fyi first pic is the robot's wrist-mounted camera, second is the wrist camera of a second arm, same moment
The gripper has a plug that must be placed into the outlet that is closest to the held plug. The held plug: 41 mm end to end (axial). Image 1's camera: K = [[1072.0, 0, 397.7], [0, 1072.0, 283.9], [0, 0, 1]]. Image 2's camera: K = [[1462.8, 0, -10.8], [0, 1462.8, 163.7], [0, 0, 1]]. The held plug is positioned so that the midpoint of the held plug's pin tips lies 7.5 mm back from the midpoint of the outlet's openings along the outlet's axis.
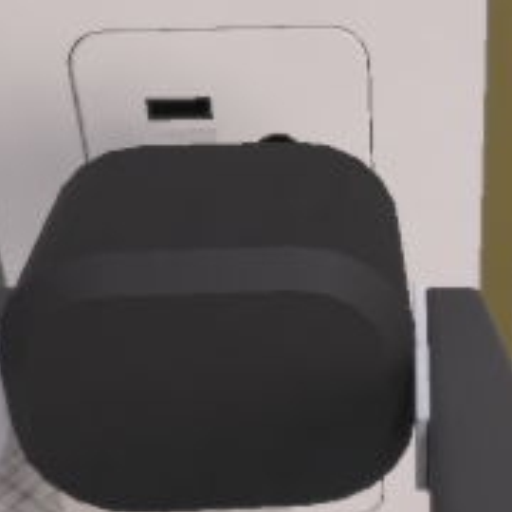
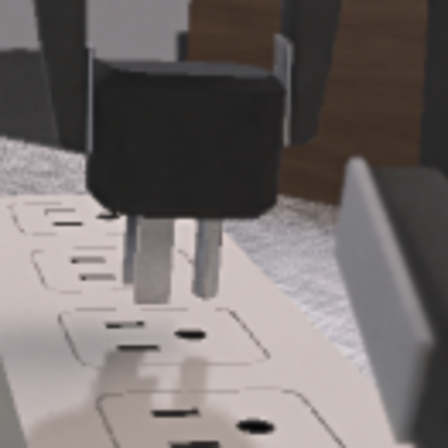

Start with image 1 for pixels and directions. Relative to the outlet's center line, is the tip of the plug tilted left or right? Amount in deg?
left, 2°
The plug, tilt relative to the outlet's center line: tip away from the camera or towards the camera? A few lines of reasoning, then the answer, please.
If it were straight, the plug would be seen about 28° from end-on
It's seen about 26° from end-on
Its tail end leans 28 - 26 = 2° towards the camera, so its tip points away from the camera
Final answer: away
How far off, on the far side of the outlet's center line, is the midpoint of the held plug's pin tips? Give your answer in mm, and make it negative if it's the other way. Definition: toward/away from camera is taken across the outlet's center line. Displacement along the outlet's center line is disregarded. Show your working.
Image 1: tip at (241, 185), outlet at (229, 157)
Image 2: tip at (172, 295), outlet at (159, 335)
Let g be the gap along the axis, d the offset away from image 1's camera, and s the offset to the right in image 1
s ≈ 2.1 mm
In image 1 it looks 2.6 mm out along the axis: 0.45 g + 0.89 d - 0.02 s = 2.6
In image 2 it looks 7.3 mm out along the axis: 0.95 g - 0.32 d - 0.03 s = 7.3
Solving: g = 7.5 mm, d = -0.8 mm
Final answer: -0.8
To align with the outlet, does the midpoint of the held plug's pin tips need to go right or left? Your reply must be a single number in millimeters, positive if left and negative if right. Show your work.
Tip at (241, 185), outlet at (229, 157)
Gap along the axis ≈ 7.5 mm
Pushed straight in, it lands at (247, 155)
Its miss has a component of 17.6 px right
Scale that way ≈ 8.55 px/mm
Offset = 17.6 / 8.55 = 2.1 mm
Final answer: 2.1
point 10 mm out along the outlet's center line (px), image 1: (219, 197)
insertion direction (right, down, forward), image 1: [-0.02, -0.54, 0.84]
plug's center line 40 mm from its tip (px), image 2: (187, 75)
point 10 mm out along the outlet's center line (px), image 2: (161, 282)
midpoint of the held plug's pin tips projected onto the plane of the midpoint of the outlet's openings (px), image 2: (171, 334)
